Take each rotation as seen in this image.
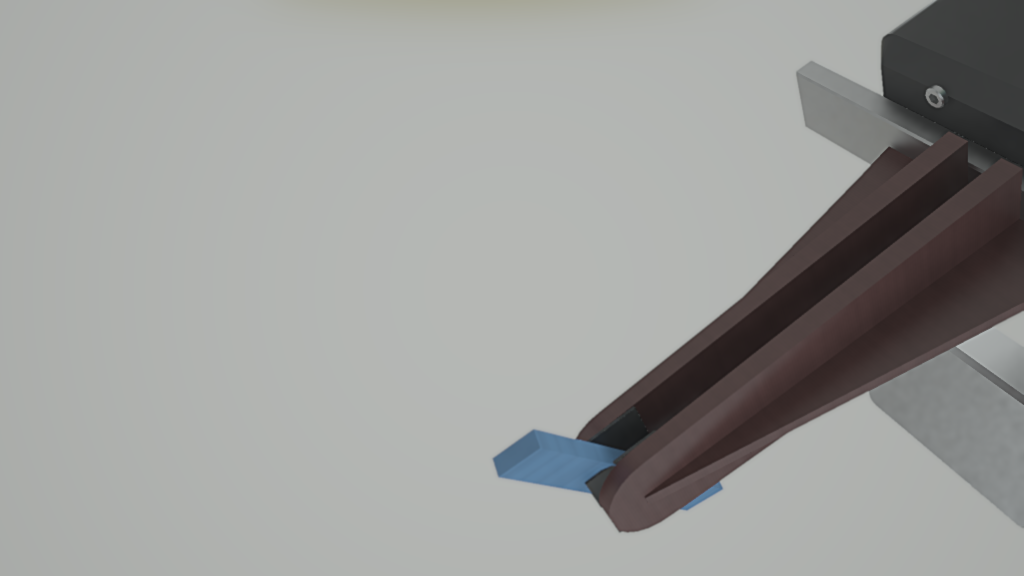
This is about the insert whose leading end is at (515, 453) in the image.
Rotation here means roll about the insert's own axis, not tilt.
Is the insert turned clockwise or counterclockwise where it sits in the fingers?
Clockwise
